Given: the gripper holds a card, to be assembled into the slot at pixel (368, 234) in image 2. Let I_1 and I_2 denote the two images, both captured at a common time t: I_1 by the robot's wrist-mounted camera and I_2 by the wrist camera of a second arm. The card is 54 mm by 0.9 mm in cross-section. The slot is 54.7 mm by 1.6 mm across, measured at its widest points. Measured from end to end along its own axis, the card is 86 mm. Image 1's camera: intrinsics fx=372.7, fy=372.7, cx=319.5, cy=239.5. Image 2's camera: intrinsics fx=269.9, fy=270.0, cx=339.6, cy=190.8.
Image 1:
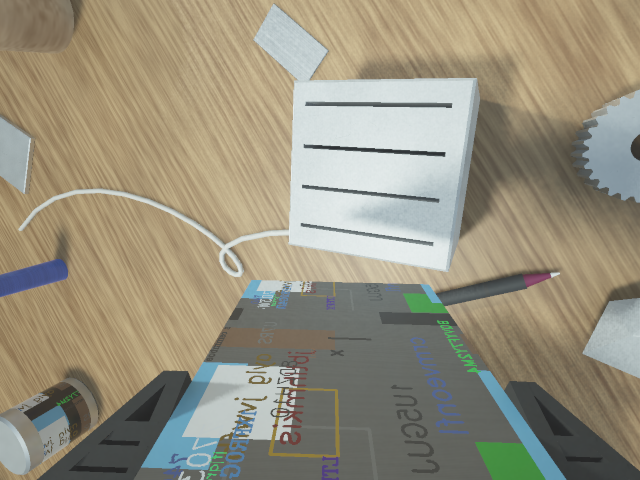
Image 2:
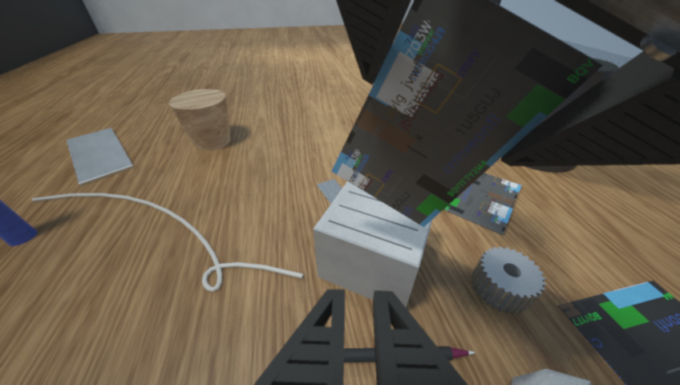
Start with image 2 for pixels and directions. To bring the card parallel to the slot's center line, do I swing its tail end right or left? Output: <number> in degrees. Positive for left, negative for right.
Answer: 21.3
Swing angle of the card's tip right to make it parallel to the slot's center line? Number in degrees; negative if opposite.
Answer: 21.3
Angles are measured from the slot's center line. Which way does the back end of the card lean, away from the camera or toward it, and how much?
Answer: Toward the camera, 5.8 degrees.
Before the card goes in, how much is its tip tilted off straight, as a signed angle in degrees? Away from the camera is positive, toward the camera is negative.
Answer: +5.8°
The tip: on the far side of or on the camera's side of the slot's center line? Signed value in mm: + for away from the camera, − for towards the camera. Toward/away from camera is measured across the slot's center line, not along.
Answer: -8.5
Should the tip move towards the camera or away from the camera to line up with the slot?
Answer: away
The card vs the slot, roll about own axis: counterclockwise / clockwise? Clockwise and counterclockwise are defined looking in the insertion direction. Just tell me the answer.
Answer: counterclockwise
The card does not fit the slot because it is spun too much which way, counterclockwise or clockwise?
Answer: counterclockwise
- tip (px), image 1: [339, 283]
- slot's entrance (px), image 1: [362, 233]
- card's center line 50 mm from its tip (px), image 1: [346, 385]
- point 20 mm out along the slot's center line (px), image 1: [344, 245]
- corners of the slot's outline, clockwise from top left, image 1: [302, 223], [431, 241], [431, 246], [301, 226]
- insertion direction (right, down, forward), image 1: [0.40, -0.21, 0.89]
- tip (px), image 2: [377, 198]
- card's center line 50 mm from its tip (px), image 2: [437, 119]
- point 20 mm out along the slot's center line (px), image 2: [370, 211]
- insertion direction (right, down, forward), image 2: [0.00, 0.76, 0.65]
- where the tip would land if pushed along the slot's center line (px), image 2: [371, 245]
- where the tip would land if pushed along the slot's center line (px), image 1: [373, 253]
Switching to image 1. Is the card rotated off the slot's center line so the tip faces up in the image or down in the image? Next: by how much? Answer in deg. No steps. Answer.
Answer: up, 1.0 degrees
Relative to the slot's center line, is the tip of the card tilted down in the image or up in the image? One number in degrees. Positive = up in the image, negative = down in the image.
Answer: 1.0
